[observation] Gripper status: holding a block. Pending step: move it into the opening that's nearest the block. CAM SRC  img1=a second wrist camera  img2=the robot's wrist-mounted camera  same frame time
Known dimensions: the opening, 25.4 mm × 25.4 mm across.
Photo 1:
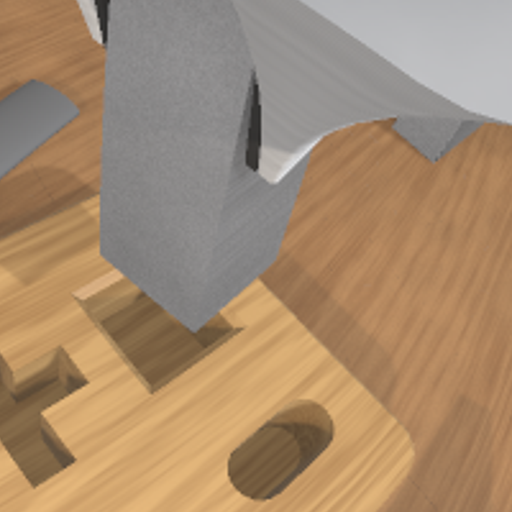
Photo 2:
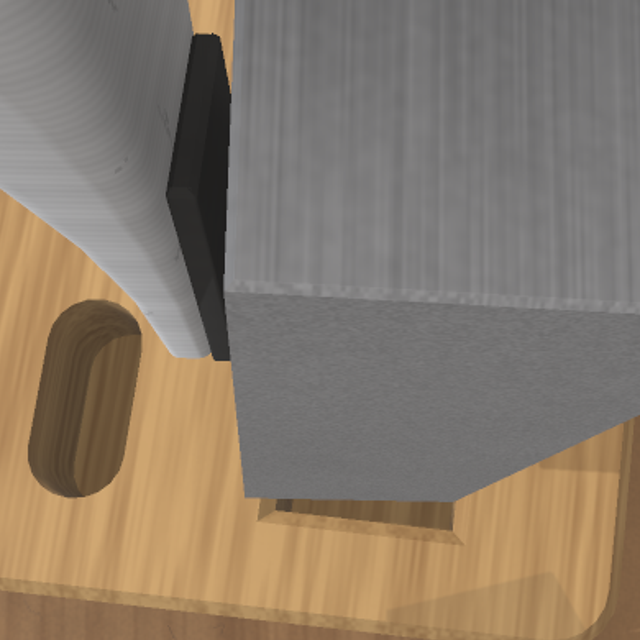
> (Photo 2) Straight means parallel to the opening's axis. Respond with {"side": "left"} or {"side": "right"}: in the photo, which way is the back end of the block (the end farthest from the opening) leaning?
{"side": "right"}

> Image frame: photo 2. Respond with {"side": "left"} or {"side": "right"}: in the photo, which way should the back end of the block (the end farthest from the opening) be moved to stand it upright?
{"side": "left"}

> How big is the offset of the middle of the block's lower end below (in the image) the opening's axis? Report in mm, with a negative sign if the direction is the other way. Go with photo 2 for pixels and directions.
0

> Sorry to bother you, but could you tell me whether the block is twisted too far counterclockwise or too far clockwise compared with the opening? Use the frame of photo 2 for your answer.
Counterclockwise

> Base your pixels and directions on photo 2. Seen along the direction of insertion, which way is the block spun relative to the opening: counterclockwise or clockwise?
It's spun counterclockwise.

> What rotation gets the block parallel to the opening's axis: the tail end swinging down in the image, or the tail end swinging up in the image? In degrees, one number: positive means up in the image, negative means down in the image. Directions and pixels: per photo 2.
0

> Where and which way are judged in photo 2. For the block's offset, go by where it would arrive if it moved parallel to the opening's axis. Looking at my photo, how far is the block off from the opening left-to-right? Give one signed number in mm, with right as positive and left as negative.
-2 mm

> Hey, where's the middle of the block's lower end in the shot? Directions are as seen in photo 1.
[188, 259]

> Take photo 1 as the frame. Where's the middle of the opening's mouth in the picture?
[160, 311]

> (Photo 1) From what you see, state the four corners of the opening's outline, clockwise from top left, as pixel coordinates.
[82, 296], [167, 248], [236, 324], [152, 383]

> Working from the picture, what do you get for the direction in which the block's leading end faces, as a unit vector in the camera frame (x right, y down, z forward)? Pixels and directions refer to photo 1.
[-0.17, 0.77, 0.62]

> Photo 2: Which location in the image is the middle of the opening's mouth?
[374, 431]

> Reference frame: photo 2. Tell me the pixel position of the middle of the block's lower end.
[352, 398]

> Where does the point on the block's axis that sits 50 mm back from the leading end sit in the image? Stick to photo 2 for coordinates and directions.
[414, 273]

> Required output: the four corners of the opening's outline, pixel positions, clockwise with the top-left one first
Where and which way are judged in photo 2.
[298, 334], [472, 355], [453, 530], [273, 509]

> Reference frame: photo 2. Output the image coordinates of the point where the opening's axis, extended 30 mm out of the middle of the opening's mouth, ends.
[365, 388]

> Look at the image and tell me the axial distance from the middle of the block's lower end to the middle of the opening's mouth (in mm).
24 mm

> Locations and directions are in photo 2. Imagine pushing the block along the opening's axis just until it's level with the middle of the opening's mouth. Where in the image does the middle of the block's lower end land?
[362, 430]

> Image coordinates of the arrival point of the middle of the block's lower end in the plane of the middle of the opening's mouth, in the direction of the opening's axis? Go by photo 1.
[165, 317]

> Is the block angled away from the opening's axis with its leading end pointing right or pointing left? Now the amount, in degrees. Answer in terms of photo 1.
Right, 7 deg
